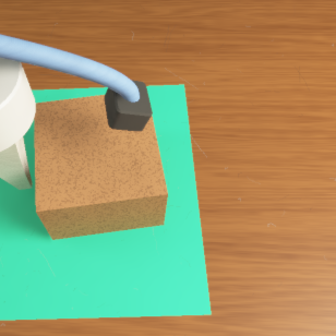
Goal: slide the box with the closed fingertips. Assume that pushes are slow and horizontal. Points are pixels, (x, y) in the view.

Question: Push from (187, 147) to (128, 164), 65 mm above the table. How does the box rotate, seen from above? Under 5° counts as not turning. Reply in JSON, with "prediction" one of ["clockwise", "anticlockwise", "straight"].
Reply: {"prediction": "clockwise"}
